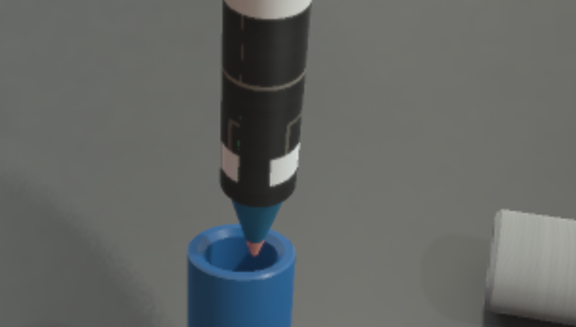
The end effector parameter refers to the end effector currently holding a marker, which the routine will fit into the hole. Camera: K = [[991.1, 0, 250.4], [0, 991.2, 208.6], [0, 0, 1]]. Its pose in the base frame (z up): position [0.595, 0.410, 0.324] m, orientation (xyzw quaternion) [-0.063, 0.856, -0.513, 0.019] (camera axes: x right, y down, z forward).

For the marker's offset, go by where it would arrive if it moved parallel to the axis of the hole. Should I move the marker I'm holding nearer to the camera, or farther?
I should move it farther.
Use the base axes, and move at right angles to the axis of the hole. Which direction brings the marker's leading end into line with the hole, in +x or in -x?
+x
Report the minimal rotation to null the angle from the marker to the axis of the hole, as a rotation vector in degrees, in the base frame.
[16, 2, 0]
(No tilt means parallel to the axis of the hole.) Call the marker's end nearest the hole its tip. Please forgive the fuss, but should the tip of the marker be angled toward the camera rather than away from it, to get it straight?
Yes
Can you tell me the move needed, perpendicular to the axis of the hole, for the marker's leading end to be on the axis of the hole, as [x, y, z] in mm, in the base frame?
[2.3, -1.3, 0.0]
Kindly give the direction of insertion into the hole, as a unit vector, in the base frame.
[0.00, 0.00, -1.00]
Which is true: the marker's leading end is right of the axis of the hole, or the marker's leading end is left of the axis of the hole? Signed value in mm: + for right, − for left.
+2.2
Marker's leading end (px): (254, 252)
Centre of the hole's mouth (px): (241, 249)
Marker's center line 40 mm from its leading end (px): (264, 54)
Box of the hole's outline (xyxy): [204, 230, 278, 268]
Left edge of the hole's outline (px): (204, 247)
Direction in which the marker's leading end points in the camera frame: [-0.03, 0.72, 0.70]
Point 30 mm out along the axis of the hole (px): (246, 81)
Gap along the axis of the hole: 0.3 mm
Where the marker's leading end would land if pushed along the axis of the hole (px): (254, 254)
